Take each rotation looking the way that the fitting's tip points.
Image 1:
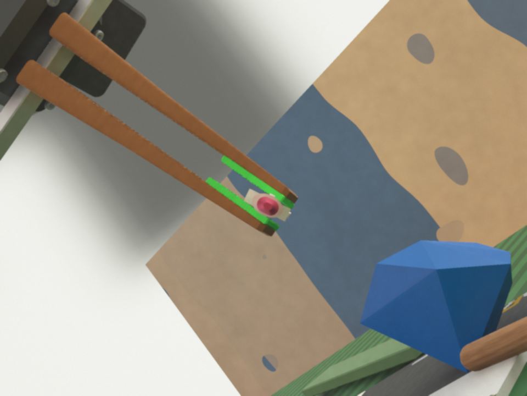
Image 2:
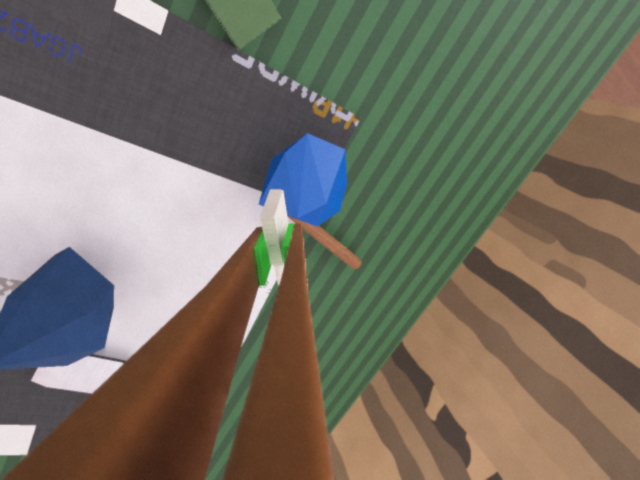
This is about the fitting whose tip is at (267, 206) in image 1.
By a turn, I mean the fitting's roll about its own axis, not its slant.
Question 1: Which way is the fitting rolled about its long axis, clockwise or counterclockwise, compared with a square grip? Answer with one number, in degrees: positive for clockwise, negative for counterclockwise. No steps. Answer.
9
